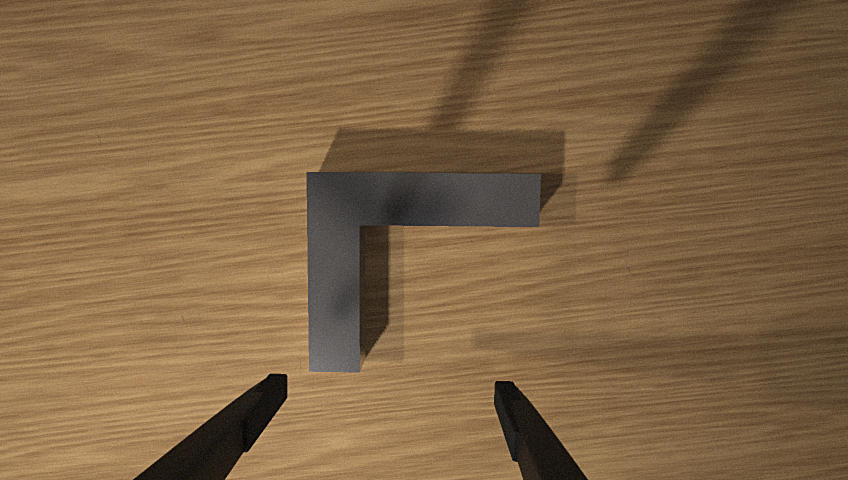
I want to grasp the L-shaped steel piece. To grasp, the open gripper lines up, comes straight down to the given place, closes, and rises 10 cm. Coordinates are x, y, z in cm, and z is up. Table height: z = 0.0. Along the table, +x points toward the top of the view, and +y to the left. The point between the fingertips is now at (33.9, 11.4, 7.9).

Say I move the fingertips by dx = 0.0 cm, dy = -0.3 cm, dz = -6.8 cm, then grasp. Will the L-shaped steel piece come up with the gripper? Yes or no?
No

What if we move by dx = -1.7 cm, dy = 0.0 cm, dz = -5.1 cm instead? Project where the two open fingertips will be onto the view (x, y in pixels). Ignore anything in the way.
(321, 375) and (478, 381)

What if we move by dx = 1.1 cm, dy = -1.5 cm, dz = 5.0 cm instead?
(279, 425) and (577, 435)
